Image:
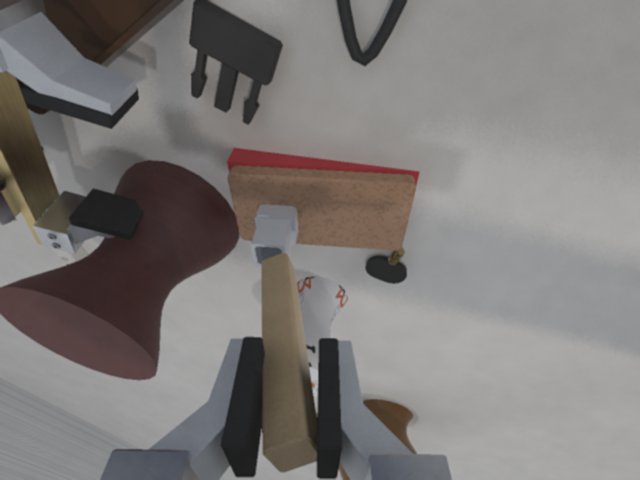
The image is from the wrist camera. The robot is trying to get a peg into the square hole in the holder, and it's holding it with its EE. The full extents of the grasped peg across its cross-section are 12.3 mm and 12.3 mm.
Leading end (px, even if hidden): (278, 266)
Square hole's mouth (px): (269, 256)
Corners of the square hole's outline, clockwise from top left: (254, 246), (281, 248), (283, 266), (257, 264)
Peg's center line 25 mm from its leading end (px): (281, 303)
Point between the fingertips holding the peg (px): (292, 357)
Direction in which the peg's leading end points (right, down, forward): [-0.15, -0.51, 0.85]
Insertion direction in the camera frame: [0.09, -0.70, 0.71]
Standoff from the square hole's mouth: 9 mm
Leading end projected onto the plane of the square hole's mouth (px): (281, 252)

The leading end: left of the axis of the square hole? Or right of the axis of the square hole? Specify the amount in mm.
5 mm right

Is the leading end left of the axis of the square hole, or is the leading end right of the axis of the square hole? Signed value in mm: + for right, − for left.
5

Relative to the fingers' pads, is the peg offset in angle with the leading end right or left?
Left

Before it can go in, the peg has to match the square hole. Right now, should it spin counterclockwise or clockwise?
clockwise

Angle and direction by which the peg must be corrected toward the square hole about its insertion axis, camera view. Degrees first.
19° clockwise

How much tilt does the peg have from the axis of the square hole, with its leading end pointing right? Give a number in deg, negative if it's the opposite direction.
-10

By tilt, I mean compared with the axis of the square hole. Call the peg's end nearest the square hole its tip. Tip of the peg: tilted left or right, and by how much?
Left by 10°

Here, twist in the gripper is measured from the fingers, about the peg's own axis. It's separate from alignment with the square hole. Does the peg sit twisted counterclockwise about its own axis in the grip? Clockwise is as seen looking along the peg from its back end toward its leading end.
Yes

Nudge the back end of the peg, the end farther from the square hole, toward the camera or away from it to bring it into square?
Away from it

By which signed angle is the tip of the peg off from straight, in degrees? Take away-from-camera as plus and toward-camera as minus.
+16°

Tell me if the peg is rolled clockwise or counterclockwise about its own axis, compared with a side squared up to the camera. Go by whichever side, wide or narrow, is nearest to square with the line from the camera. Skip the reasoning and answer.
Counterclockwise

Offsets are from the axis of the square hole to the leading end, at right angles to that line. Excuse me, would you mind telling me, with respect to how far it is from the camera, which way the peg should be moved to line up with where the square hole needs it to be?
Farther from the camera

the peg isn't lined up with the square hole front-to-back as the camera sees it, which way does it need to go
back, away from the camera
